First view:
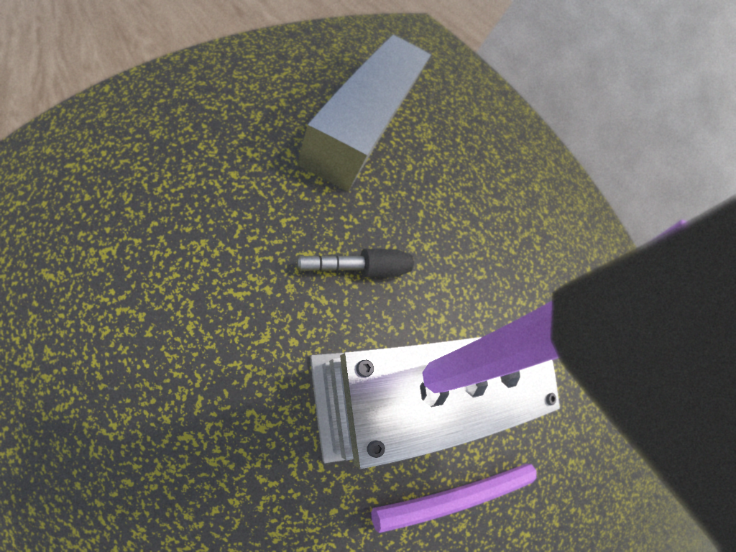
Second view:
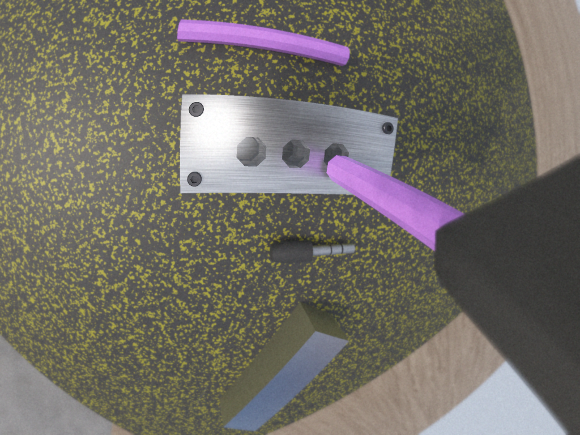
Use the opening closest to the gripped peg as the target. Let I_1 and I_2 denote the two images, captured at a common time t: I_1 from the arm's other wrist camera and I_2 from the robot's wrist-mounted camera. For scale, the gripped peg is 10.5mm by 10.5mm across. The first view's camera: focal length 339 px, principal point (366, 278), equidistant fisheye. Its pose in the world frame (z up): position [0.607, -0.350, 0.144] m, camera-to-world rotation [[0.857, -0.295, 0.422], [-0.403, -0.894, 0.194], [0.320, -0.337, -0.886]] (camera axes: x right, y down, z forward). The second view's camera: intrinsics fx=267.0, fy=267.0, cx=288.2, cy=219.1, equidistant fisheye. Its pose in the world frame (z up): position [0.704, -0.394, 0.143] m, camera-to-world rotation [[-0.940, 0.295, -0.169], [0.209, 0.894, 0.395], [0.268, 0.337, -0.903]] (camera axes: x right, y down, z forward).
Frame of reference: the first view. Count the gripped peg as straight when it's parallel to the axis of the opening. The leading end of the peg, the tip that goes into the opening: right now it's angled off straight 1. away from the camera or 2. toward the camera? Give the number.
1

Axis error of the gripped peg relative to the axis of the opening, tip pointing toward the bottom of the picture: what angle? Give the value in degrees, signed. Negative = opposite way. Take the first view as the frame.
4

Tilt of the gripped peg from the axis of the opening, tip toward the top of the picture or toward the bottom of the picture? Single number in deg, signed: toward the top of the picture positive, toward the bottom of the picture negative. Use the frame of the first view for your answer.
-4

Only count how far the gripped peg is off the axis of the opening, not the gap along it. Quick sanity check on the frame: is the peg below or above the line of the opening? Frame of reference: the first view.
Above

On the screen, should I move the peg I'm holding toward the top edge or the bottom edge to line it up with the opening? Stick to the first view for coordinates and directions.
bottom
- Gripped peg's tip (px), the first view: (437, 377)
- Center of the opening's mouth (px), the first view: (434, 390)
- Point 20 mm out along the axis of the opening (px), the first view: (469, 386)
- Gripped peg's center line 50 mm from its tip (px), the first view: (545, 335)
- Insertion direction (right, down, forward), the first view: [-0.32, 0.34, 0.89]
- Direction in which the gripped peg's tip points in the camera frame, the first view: [-0.26, 0.41, 0.87]
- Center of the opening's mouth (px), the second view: (336, 156)
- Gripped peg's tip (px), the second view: (338, 168)
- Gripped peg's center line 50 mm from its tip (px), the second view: (428, 219)
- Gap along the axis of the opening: 3.2 mm
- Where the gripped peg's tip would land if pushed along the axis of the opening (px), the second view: (335, 167)
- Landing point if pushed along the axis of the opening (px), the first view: (432, 377)

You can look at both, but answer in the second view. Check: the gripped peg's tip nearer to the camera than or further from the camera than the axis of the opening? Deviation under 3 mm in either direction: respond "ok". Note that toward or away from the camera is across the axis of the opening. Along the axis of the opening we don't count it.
ok

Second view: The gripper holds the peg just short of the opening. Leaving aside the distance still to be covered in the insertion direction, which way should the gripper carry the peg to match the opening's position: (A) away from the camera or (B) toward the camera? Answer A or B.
B
